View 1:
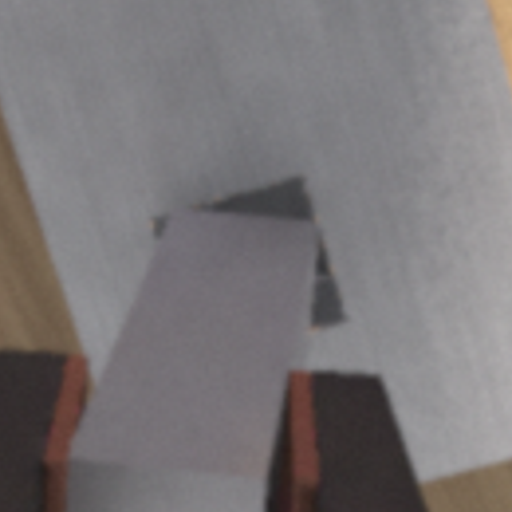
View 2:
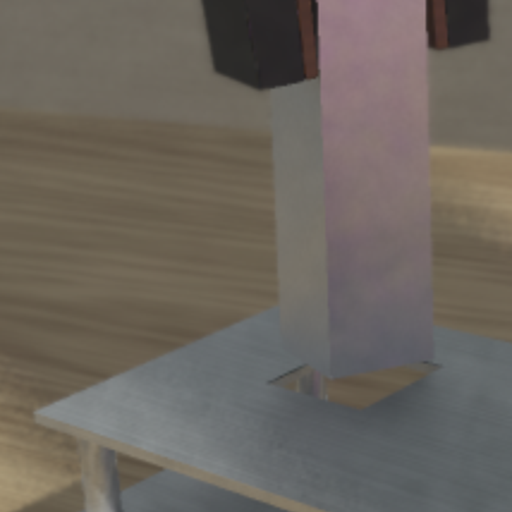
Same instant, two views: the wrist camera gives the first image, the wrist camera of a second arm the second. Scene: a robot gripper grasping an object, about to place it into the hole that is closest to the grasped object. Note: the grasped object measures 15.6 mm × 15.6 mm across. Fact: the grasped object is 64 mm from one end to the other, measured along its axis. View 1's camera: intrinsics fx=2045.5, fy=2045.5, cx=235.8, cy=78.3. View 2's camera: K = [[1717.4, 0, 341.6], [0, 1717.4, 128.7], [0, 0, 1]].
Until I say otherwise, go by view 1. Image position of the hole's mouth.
[249, 270]
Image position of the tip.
[241, 283]
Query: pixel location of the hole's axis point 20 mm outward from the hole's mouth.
[243, 332]
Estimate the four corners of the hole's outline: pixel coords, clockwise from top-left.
[152, 219], [301, 177], [346, 320], [198, 361]
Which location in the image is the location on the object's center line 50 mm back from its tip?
[182, 481]
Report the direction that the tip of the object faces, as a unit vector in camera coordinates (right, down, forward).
[0.10, -0.24, 0.97]
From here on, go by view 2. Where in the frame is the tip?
[356, 353]
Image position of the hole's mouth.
[355, 374]
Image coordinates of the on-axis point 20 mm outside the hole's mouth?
[343, 235]
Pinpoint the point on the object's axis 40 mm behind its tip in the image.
[347, 66]
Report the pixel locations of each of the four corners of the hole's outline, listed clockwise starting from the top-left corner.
[268, 382], [350, 343], [442, 366], [361, 408]
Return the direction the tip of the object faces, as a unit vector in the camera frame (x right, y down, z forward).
[0.03, 0.98, 0.19]
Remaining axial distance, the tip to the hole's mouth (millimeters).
2.7 mm
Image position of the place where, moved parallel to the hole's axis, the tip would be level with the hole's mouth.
[357, 371]
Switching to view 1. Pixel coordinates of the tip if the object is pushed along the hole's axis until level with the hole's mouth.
[242, 275]
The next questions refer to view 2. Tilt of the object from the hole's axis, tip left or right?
Left
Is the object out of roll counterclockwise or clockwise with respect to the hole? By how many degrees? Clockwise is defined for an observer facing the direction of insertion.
Clockwise, 21°
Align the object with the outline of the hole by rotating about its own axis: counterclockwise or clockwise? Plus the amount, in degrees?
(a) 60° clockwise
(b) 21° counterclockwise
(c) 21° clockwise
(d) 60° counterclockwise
b
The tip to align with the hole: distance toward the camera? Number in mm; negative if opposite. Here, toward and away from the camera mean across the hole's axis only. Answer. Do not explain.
1.0
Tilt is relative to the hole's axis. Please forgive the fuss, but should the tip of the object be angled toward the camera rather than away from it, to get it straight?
No
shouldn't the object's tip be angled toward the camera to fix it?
no
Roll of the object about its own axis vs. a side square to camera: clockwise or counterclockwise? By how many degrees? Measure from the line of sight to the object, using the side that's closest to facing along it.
Counterclockwise, 27°
